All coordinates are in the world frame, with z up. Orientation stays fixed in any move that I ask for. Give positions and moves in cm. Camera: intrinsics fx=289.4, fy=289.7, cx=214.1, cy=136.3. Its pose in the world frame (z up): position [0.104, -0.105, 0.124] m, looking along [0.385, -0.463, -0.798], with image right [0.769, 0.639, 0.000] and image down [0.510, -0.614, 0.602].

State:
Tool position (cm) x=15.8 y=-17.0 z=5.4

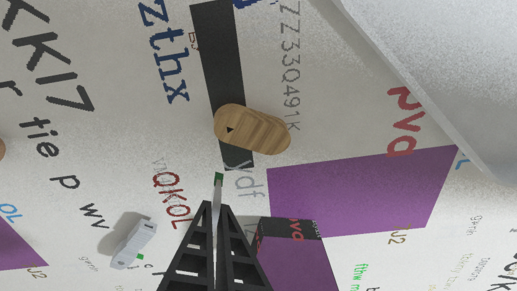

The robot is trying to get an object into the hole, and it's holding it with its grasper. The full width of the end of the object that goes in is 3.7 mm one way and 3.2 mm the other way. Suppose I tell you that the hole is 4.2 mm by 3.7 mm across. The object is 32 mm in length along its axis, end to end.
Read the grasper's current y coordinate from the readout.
-17.0 cm
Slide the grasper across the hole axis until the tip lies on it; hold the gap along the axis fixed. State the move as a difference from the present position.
x=0.2 y=0.6 z=0.0
